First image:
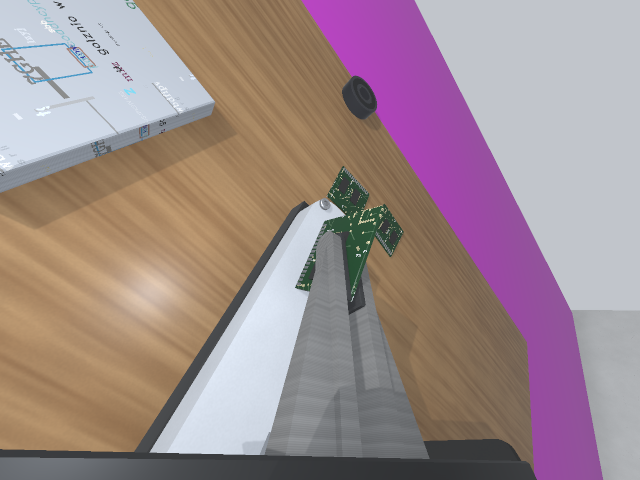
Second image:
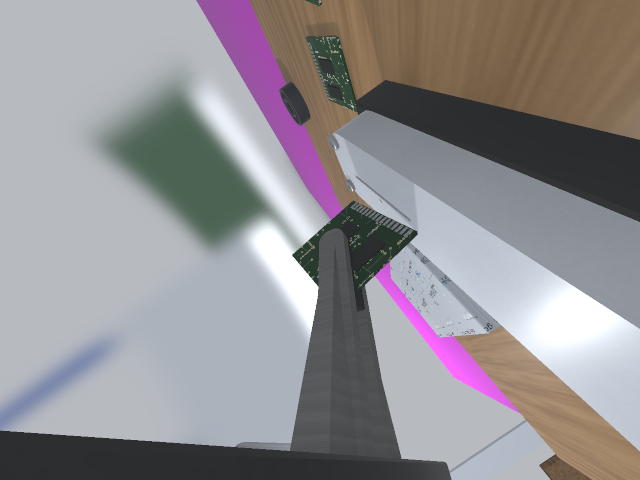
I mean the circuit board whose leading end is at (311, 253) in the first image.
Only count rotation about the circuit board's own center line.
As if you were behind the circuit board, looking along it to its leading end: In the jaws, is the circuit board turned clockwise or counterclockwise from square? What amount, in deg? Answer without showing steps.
3 deg clockwise
